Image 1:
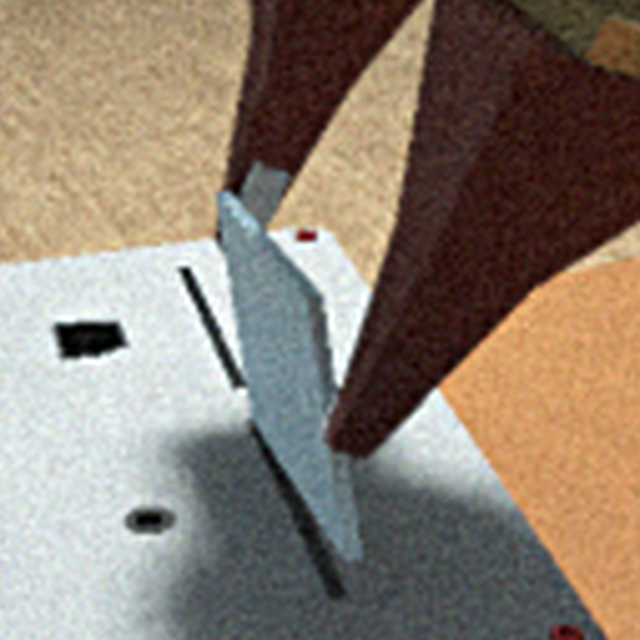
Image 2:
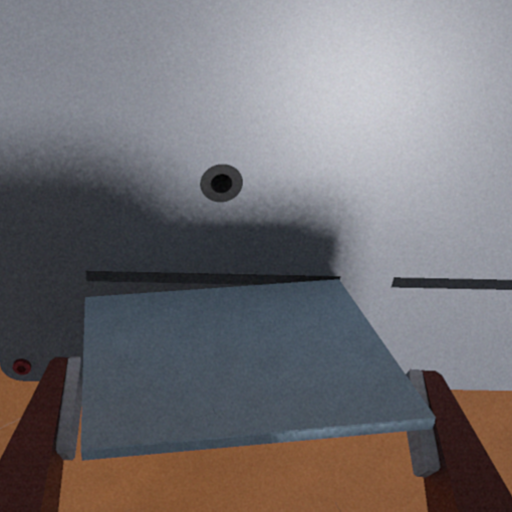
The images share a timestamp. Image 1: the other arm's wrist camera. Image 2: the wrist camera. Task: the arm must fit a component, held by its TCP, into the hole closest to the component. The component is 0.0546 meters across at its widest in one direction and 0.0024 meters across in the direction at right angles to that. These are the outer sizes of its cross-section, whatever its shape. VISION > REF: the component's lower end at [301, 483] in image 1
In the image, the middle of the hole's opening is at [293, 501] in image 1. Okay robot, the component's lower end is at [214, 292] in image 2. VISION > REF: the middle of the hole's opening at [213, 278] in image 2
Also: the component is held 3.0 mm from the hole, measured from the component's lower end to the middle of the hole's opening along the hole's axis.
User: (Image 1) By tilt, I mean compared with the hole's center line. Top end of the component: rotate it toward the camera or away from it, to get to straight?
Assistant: Toward
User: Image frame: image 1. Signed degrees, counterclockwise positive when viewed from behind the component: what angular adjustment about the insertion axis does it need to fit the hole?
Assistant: -2.2
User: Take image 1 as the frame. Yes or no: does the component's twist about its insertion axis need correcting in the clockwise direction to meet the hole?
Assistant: Yes
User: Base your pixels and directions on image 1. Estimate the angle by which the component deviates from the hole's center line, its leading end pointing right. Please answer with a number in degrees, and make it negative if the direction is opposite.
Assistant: 6.6
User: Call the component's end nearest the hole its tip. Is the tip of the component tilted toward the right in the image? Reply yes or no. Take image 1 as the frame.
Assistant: yes
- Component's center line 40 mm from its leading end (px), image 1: [264, 245]
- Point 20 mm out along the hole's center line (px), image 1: [290, 389]
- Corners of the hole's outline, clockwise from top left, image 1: [246, 420], [263, 417], [349, 597], [330, 600]
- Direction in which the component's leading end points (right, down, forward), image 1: [0.20, 0.92, 0.35]
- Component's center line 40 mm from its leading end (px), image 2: [260, 433]
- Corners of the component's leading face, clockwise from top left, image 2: [85, 296], [339, 279], [337, 288], [86, 306]
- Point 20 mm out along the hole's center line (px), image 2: [220, 342]
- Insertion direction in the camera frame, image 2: [0.00, -0.55, 0.84]
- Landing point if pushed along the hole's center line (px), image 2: [213, 283]
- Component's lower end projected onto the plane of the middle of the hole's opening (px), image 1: [302, 499]
